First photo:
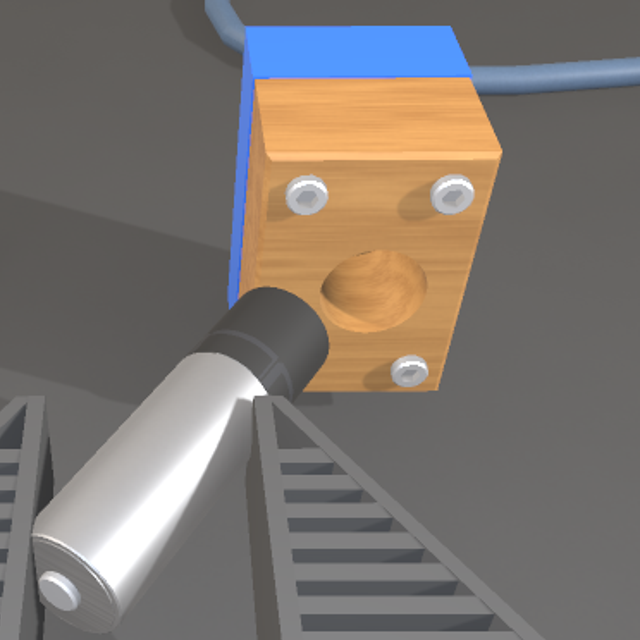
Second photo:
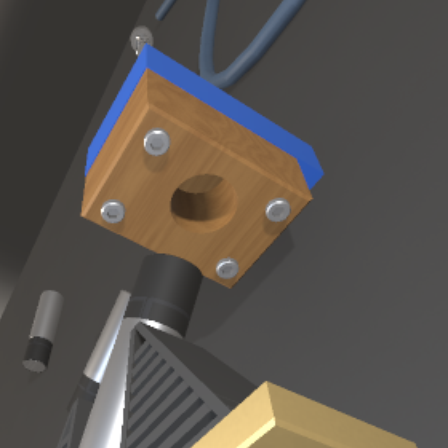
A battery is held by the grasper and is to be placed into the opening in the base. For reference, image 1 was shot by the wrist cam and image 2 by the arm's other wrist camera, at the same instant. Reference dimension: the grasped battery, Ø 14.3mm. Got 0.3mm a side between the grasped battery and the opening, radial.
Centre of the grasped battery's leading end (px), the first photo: (281, 330)
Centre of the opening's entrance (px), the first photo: (373, 292)
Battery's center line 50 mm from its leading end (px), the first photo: (63, 586)
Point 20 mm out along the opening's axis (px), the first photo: (397, 394)
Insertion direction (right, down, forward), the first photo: [0.01, -0.71, 0.71]
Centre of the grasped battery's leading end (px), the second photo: (172, 268)
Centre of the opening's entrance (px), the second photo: (203, 204)
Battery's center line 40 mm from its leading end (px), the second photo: (118, 436)
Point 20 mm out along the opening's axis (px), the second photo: (211, 258)
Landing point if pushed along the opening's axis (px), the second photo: (171, 248)
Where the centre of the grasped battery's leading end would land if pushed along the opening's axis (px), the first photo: (276, 294)
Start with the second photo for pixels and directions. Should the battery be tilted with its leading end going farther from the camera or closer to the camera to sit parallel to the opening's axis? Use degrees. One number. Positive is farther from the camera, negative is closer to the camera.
25.8
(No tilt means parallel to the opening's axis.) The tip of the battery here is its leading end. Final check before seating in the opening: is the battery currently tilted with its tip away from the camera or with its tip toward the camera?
It is tilted with its tip 25.8° toward the camera.
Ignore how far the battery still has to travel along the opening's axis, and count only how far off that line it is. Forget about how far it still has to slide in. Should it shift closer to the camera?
Yes
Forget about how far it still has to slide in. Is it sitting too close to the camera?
No
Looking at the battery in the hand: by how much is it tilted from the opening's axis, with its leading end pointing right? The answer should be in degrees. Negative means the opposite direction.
21.0
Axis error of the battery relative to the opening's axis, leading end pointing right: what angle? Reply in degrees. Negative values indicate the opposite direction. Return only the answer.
21.0
